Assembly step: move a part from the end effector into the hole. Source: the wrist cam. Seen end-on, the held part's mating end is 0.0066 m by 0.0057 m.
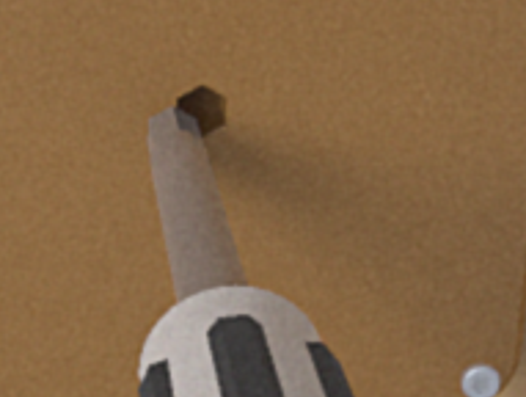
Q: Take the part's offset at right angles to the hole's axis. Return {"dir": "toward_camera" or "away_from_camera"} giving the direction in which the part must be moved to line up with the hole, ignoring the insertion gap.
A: {"dir": "toward_camera"}

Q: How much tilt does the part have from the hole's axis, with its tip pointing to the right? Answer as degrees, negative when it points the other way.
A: -1

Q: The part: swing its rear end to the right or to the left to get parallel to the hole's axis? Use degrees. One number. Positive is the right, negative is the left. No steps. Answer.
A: -1

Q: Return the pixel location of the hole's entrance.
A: (201, 112)

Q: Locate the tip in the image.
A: (171, 131)

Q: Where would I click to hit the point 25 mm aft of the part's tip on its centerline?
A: (189, 203)

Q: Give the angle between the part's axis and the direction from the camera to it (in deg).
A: 18°

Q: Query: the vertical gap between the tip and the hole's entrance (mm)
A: 1.7 mm

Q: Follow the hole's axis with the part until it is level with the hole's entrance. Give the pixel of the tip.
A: (170, 126)
